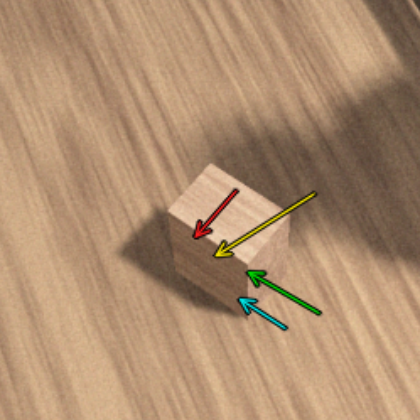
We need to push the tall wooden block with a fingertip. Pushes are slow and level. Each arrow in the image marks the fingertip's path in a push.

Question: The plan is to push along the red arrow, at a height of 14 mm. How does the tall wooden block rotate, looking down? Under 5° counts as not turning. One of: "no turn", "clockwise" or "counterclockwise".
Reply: counterclockwise
